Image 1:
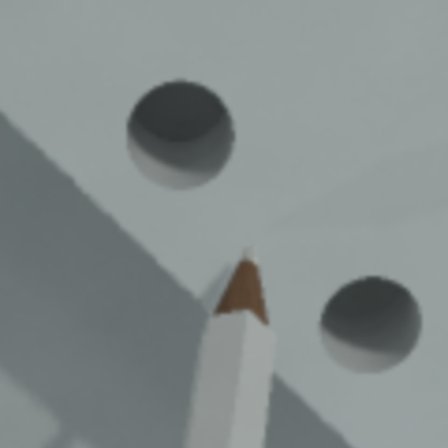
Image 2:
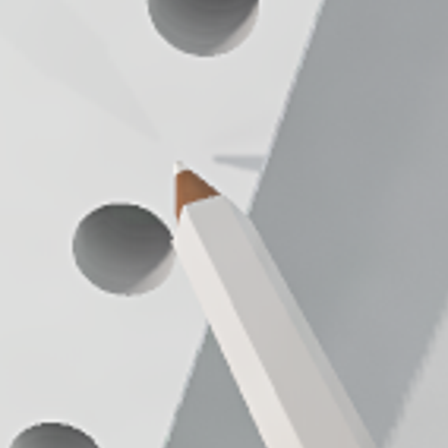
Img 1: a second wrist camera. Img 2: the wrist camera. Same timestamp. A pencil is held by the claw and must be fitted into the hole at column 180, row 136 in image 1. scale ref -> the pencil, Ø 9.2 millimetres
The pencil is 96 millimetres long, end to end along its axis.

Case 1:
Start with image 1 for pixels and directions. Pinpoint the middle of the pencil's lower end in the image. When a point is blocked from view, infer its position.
(250, 247)
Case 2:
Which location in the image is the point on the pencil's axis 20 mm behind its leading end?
(236, 347)
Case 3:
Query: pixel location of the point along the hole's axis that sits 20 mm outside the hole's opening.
(181, 187)
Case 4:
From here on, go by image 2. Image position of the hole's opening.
(124, 250)
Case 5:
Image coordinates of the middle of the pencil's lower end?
(177, 164)
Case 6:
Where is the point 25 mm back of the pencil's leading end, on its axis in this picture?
(223, 254)
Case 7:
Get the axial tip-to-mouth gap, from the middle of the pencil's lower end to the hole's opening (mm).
3.1
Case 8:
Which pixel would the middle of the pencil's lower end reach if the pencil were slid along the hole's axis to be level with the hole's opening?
(180, 154)
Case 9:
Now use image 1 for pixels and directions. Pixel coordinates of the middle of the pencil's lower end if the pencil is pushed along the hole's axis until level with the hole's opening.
(249, 238)
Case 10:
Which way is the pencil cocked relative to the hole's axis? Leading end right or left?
right
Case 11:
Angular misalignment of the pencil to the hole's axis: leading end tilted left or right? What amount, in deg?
8° right
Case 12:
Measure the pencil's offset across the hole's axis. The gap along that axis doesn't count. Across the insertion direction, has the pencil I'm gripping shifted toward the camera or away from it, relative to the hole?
It has shifted away from the camera.
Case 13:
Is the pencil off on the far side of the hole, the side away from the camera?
Yes
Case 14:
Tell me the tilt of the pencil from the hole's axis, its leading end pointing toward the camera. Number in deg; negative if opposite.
+15
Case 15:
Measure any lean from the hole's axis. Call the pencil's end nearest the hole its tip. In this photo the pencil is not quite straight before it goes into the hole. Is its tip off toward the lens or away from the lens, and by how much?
Toward the lens, 15°
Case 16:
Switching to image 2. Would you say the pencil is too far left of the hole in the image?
No
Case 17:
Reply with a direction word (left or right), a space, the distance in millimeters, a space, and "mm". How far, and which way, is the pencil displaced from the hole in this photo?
right 4.0 mm
